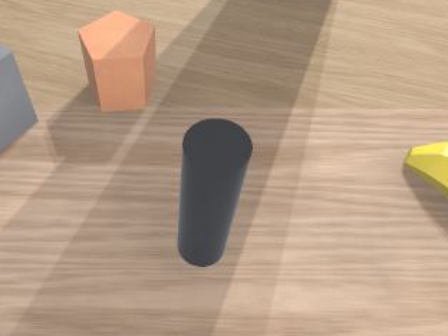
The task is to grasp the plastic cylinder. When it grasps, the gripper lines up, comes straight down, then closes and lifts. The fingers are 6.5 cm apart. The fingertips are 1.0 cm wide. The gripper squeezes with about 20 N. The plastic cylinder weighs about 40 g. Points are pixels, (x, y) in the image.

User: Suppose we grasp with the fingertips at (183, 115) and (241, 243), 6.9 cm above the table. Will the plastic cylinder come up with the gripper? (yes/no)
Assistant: yes
